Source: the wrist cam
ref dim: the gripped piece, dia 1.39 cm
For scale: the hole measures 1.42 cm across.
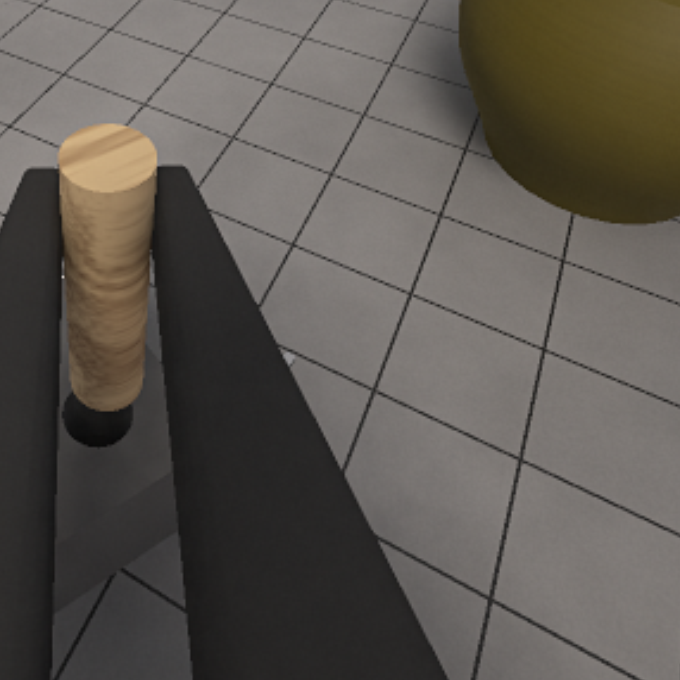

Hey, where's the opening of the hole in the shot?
(97, 413)

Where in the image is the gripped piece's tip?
(106, 377)

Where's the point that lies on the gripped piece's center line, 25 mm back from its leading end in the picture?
(107, 298)

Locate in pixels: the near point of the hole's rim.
(97, 447)

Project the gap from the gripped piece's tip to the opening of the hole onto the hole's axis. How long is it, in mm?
10.4 mm

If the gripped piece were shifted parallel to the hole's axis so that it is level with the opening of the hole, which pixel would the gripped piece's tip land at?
(106, 405)

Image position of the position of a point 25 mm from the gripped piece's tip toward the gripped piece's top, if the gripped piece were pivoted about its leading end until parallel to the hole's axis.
(107, 298)

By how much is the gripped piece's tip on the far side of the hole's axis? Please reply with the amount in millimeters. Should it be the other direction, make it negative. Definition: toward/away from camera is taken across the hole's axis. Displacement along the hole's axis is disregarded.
1.7

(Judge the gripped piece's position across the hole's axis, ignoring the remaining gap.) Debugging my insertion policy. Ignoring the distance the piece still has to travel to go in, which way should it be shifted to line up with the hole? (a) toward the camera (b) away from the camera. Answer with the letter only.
a
